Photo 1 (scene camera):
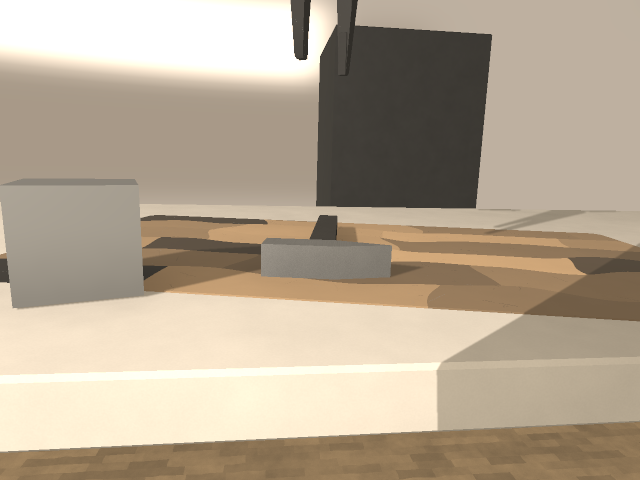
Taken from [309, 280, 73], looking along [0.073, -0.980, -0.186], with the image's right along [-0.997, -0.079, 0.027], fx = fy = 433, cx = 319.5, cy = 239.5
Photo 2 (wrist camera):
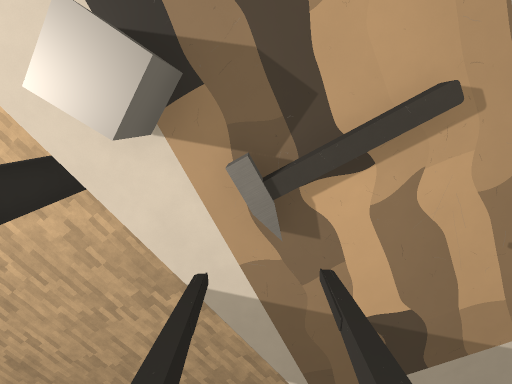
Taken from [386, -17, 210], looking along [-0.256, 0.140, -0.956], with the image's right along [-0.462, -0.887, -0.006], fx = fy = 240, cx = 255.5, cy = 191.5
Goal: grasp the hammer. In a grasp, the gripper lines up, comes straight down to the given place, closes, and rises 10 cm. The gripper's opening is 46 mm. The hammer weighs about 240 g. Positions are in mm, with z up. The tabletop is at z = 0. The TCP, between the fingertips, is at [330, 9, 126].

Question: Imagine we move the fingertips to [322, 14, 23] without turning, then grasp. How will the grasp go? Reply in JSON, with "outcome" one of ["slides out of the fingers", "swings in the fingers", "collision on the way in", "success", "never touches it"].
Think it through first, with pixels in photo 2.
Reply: Open fingertips: [231, 209] and [286, 207]
Their height above the table: 23 mm
Way in: clear.
Between the pads: nothing. They close 3 mm short of it.
Answer: {"outcome": "never touches it"}
